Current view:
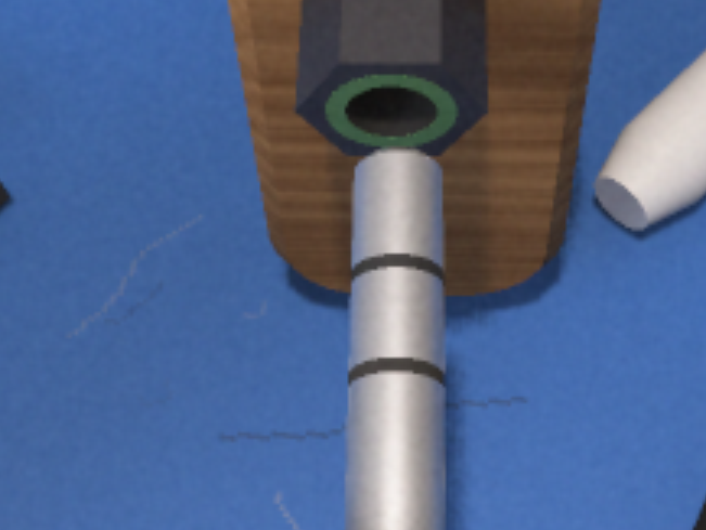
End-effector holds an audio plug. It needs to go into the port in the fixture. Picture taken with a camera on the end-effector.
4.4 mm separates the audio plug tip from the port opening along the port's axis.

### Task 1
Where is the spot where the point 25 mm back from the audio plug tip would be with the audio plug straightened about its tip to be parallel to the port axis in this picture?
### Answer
(392, 499)
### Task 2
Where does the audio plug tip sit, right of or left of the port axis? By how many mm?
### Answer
right, 1 mm
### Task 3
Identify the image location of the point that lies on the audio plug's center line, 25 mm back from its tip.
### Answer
(395, 501)
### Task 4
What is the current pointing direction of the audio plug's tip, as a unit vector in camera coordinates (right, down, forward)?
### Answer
[0.00, -0.85, 0.52]
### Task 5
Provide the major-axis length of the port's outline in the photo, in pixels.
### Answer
92 px
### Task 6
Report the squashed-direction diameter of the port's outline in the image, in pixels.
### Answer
51 px
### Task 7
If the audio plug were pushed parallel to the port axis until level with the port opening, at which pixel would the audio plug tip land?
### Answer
(399, 110)
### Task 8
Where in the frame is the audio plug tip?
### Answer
(398, 162)
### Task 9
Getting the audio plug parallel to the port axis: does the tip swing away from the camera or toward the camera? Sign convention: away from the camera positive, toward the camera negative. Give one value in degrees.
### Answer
1
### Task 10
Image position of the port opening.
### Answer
(391, 112)
